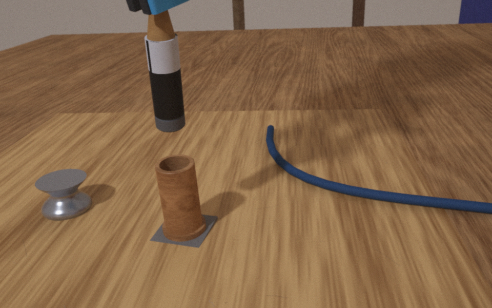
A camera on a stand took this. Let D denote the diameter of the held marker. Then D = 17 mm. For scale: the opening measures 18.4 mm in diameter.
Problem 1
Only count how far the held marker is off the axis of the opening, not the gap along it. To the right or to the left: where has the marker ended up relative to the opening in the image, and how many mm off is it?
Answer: To the right, 1.2 mm

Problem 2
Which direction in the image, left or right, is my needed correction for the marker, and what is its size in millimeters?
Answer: Left, 1.2 mm

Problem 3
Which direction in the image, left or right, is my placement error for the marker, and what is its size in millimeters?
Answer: Right, 1.2 mm

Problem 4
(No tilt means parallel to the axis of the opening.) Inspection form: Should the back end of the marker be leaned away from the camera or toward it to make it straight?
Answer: The back end should be leaned 6° away from the camera.

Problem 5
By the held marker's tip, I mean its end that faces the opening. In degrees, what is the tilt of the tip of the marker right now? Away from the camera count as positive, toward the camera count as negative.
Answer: +6°

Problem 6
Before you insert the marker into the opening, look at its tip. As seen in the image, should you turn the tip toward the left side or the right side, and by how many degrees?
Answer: The right side, 2 degrees

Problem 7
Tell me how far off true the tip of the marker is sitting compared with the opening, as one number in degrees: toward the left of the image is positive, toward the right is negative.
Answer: 2°

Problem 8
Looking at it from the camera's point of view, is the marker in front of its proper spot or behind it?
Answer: behind

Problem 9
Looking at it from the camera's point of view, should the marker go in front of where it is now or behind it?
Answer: front

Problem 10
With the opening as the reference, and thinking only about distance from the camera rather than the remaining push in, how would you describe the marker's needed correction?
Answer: Closer to the camera
